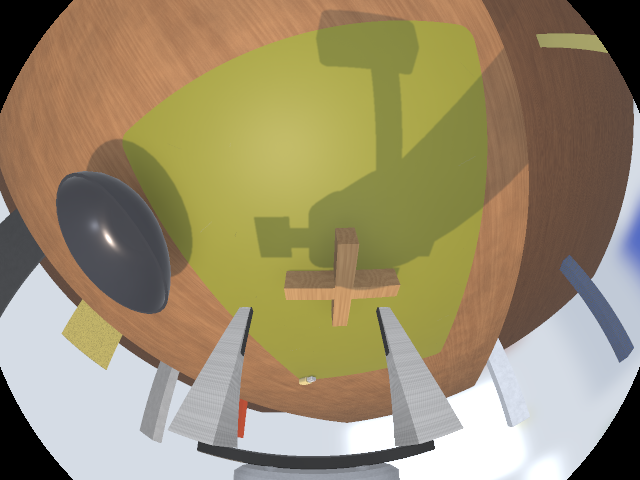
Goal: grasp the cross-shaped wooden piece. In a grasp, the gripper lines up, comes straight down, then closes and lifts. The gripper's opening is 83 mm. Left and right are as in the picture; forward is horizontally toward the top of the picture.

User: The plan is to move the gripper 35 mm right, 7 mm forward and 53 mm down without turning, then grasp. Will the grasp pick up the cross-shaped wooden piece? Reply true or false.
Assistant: true

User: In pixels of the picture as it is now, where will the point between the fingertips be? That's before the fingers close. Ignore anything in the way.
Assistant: [357, 251]

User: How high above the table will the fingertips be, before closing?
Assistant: 9 mm

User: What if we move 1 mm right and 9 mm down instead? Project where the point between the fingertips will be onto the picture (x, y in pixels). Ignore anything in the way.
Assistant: [315, 300]

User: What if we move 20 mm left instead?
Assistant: [284, 310]
